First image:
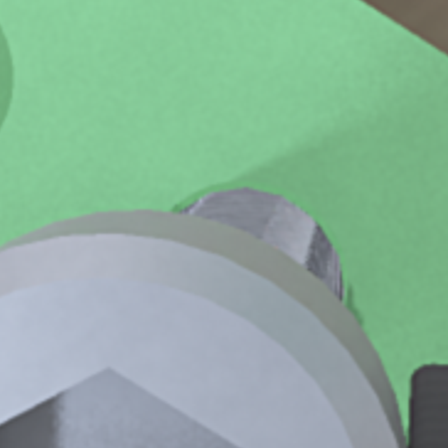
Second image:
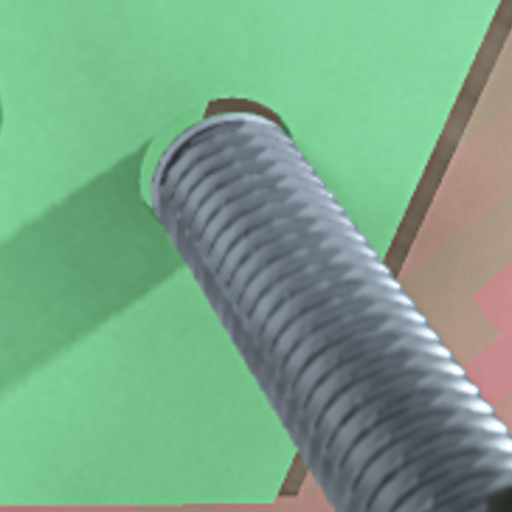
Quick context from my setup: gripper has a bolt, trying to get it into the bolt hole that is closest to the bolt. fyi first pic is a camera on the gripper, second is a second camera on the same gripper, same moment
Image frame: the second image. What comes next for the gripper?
It's lined up and straight, so push it straight in.
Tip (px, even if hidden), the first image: (244, 285)
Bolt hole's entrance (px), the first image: (244, 283)
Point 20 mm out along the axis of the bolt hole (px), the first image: (230, 310)
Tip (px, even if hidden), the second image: (223, 175)
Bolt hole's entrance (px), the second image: (218, 169)
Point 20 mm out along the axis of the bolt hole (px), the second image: (276, 255)
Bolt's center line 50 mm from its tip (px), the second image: (386, 418)
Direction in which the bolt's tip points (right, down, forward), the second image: [-0.48, -0.59, 0.65]
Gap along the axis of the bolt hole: 1.5 mm
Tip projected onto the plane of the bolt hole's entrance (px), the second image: (219, 169)
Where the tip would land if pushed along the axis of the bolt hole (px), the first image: (245, 283)
